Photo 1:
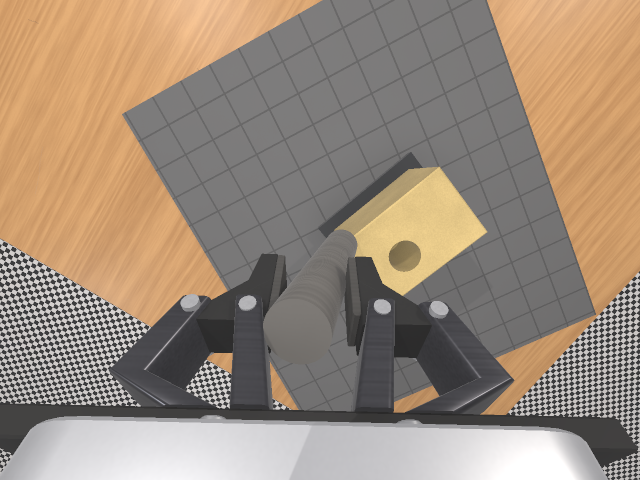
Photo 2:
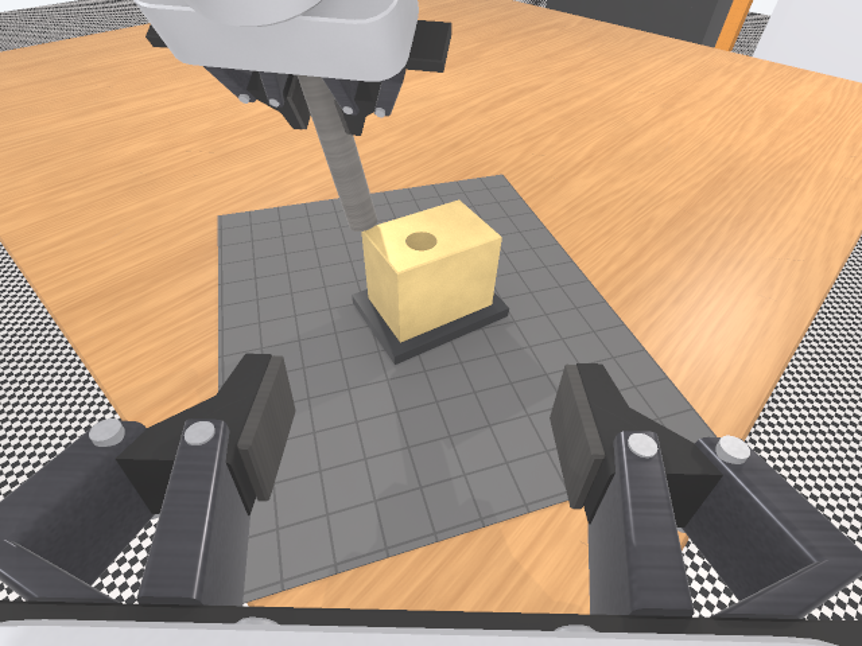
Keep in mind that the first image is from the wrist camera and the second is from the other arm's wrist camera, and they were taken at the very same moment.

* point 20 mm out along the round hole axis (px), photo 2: (421, 211)
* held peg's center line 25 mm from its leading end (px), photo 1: (335, 257)
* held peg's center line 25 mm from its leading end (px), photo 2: (351, 184)
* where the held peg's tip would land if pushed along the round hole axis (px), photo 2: (363, 227)
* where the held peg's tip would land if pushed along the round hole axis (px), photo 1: (341, 243)
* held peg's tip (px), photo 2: (363, 223)

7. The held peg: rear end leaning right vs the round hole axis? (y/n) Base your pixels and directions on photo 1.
no

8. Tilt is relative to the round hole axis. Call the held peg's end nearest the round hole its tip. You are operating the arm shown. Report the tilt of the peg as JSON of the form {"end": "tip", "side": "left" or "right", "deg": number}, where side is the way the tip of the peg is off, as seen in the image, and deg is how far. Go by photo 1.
{"end": "tip", "side": "right", "deg": 11.0}
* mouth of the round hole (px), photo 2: (421, 241)
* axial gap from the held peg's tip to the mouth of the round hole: 2.7 mm
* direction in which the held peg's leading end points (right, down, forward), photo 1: [0.19, -0.19, 0.96]
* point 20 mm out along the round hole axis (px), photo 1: (416, 267)
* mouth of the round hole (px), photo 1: (404, 256)

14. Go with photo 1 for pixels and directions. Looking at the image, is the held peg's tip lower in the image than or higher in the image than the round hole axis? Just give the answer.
higher

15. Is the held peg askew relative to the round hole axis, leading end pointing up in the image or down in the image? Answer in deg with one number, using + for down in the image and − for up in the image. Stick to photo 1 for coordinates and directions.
-0.2
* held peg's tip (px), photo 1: (341, 245)

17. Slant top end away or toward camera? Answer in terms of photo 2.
toward

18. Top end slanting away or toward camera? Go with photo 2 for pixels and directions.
away

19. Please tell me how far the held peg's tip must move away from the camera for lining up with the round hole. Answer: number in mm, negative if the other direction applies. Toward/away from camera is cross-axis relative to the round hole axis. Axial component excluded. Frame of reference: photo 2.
-15.8

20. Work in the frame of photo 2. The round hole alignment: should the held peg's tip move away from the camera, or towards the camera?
towards
